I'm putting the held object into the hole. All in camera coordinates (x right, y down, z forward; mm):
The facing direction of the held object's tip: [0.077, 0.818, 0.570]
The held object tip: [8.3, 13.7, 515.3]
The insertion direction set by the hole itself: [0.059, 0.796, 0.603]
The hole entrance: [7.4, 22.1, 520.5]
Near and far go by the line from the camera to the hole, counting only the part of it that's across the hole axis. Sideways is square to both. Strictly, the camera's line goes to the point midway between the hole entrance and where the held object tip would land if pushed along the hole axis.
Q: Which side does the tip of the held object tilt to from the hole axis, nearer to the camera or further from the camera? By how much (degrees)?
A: 2.3° nearer

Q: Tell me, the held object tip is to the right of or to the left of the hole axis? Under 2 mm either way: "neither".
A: neither

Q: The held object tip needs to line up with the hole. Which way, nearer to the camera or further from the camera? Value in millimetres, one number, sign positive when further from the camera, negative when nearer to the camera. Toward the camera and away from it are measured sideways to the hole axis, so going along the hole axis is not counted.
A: -0.9

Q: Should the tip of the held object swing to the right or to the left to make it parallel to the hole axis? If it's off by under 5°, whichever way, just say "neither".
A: neither
